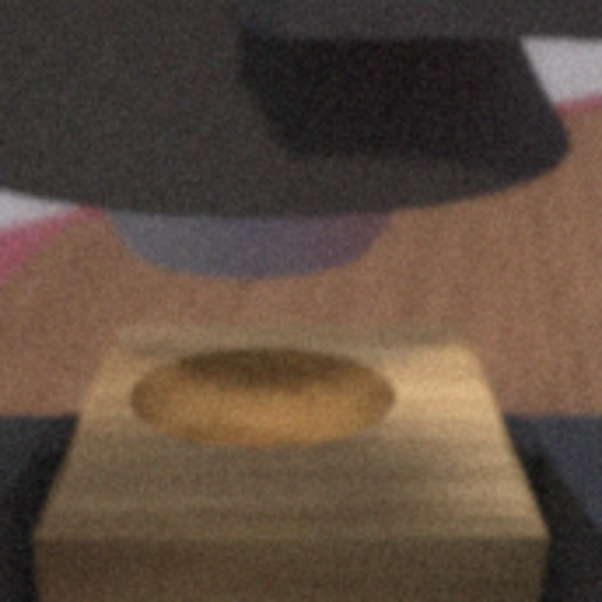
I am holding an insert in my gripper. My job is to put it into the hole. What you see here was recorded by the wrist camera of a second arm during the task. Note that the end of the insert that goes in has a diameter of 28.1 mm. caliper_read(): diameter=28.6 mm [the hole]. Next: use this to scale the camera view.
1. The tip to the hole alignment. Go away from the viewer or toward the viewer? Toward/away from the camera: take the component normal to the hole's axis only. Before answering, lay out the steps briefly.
Tip at [249, 231], hole at [262, 392]
Gap along the axis ≈ 20.2 mm
Pushed straight in, it lands at [251, 428]
Its miss has a component of 35.8 px toward the viewer
Scale that way ≈ 3.72 px/mm
Offset = 35.8 / 3.72 = 9.6 mm
Answer: away
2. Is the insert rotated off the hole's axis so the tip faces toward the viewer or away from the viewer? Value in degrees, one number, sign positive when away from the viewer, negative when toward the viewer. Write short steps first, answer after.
If it were straight, the insert would be seen about 76° from end-on
It's seen about 70° from end-on
Its rear end leans 76 - 70 = 6° toward the viewer, so its tip points away from the viewer
Answer: 6
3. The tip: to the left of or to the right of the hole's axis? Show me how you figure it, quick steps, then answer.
Tip at [249, 231], hole at [262, 392]
Gap along the axis ≈ 20.2 mm
Pushed straight in, it lands at [251, 428]
Its miss has a component of 11.4 px to the left
Scale that way ≈ 9.66 px/mm
Offset = 11.4 / 9.66 = 1.2 mm
Answer: left
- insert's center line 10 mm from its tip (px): [249, 129]
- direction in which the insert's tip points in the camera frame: [-0.02, 0.87, 0.49]
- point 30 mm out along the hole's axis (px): [260, 113]
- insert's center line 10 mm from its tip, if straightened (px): [248, 127]
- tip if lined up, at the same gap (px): [260, 208]
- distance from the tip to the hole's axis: 9.7 mm
